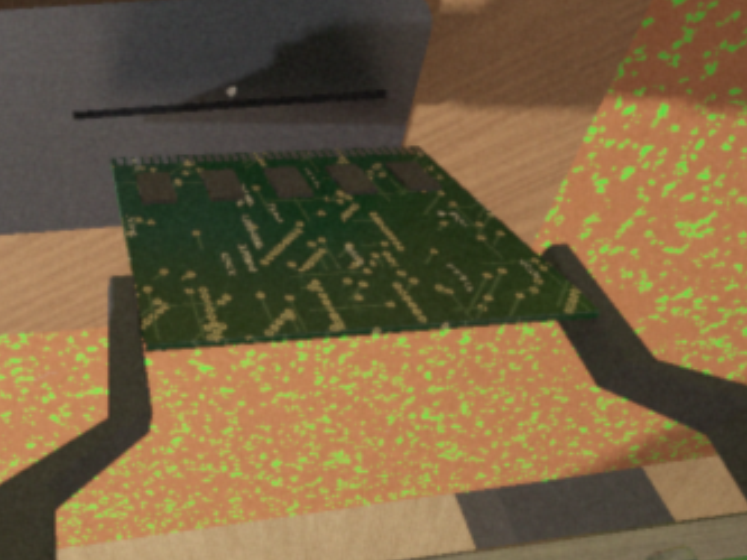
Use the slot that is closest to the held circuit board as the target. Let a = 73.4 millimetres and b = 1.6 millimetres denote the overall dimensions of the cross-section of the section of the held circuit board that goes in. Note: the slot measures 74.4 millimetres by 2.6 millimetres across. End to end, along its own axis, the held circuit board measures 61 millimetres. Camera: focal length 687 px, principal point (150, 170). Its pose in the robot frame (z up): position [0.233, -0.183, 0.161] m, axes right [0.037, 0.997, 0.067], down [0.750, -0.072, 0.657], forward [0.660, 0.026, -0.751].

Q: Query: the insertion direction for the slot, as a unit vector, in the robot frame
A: [0.00, 0.00, -1.00]
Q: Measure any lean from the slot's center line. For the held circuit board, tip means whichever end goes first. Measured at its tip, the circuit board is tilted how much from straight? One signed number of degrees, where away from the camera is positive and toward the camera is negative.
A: +11°
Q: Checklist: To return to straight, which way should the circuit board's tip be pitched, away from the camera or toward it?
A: The tip should be pitched 11° toward the camera.
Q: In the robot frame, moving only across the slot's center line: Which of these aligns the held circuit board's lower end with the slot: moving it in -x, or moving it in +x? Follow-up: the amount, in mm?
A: -x, 7.1 mm
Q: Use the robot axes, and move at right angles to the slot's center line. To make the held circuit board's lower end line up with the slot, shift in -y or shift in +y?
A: -y
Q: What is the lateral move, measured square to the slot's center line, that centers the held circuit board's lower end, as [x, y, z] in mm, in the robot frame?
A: [-7.1, -7.5, 0.0]
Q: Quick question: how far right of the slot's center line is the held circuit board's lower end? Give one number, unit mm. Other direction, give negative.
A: 5.3
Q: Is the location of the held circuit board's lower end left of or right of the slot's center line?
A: Right
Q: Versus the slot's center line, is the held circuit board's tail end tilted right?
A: Yes
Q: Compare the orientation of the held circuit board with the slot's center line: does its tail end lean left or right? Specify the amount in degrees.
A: Right, 8°
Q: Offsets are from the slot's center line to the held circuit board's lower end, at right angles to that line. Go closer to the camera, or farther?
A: Closer.
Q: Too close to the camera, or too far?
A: Too far.
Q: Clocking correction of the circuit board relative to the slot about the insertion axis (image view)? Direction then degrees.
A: CCW 5 deg
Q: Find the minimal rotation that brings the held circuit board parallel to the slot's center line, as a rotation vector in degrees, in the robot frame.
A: [5, 13, 0]
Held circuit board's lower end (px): (268, 154)
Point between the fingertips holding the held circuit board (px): (343, 274)
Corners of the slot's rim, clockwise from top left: (74, 111), (384, 89), (382, 98), (76, 119)
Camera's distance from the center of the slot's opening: 16.4 cm
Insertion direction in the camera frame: [-0.07, -0.66, 0.75]
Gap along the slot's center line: 10.6 mm
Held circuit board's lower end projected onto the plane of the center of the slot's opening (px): (260, 126)
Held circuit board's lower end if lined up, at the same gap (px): (237, 132)
